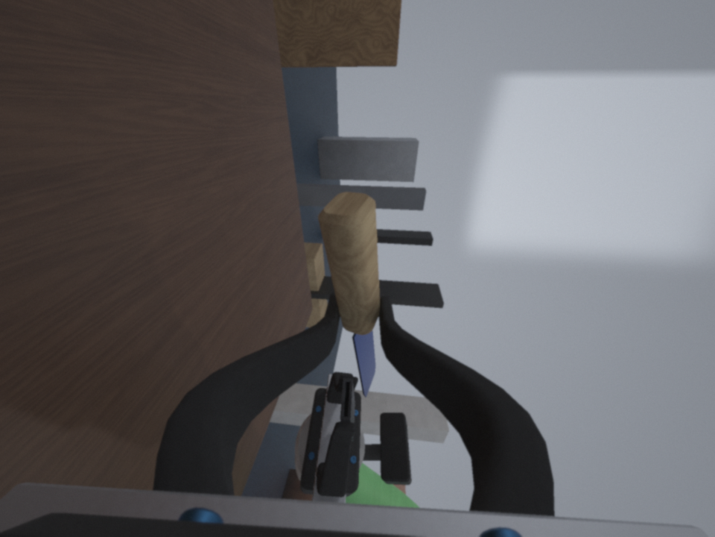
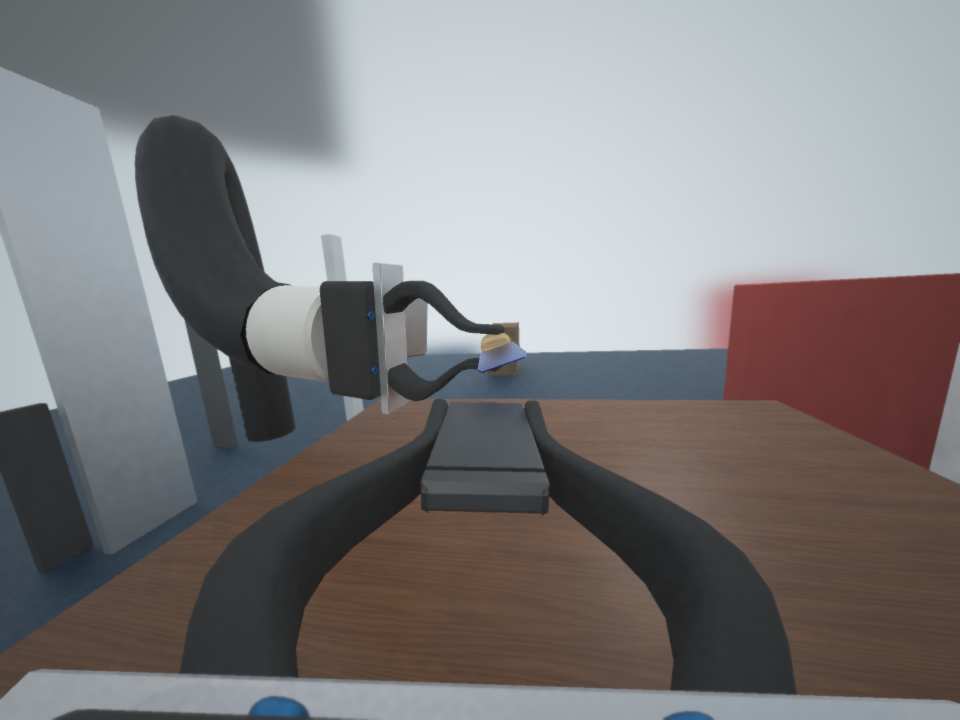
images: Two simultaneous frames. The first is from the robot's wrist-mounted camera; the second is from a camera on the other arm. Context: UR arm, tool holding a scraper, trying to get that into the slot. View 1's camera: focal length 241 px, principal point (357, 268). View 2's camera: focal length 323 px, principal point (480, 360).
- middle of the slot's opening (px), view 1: (346, 397)
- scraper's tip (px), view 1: (370, 384)
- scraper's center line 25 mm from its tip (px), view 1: (367, 366)
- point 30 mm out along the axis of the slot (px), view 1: (343, 376)
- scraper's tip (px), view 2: (503, 364)
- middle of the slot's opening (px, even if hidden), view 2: (485, 411)
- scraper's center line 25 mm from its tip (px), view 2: (500, 356)
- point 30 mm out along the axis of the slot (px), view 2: (486, 387)
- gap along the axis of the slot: 6.2 mm
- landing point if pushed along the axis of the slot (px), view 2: (504, 368)
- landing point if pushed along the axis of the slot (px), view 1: (370, 389)
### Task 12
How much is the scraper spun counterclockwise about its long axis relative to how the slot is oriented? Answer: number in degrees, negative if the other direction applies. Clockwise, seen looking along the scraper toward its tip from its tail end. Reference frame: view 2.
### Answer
-20
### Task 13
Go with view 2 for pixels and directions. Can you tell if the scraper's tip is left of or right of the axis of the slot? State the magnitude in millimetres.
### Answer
right, 7.4 mm
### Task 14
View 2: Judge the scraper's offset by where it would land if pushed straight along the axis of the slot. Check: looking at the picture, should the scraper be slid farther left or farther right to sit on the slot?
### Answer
Farther left
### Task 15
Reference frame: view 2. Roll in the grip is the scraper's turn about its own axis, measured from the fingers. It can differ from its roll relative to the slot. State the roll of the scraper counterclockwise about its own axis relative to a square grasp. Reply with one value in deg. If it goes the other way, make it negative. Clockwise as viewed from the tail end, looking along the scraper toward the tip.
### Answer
-20
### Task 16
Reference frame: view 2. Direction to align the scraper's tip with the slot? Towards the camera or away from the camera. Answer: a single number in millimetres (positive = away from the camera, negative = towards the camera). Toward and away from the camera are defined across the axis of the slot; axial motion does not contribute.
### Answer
14.2
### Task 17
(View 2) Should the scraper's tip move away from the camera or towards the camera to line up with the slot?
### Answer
away
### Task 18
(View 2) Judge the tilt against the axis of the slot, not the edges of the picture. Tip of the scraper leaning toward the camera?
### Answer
Yes
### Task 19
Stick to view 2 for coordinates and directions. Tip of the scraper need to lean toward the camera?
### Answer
No
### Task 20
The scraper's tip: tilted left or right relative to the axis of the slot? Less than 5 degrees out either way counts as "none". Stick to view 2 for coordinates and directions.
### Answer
none
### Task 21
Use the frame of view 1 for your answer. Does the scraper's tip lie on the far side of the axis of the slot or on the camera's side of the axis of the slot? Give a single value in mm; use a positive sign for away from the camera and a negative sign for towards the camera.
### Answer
4.4
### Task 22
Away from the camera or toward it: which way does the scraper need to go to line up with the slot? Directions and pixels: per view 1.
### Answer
toward
